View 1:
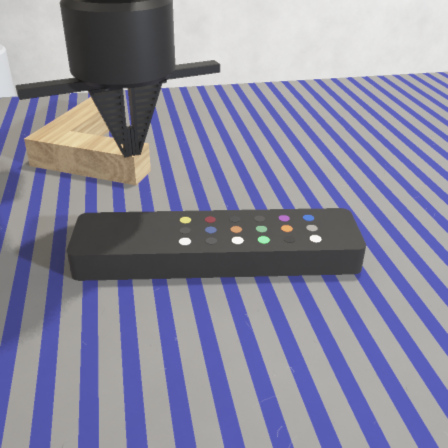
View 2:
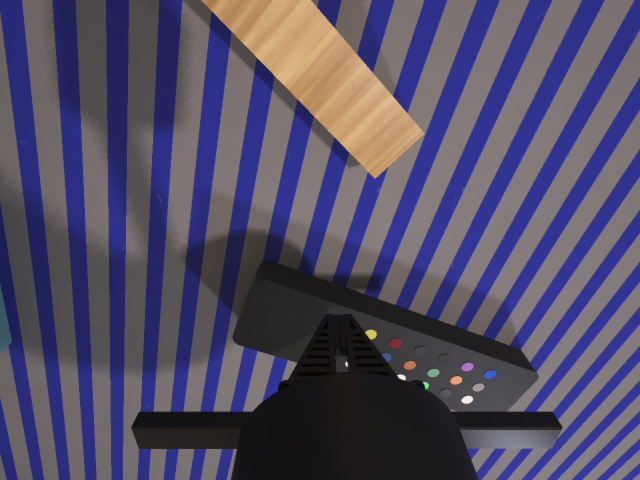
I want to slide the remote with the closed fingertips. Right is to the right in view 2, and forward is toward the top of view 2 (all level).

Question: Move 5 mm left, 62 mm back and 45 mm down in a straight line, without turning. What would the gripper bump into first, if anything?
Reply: The remote
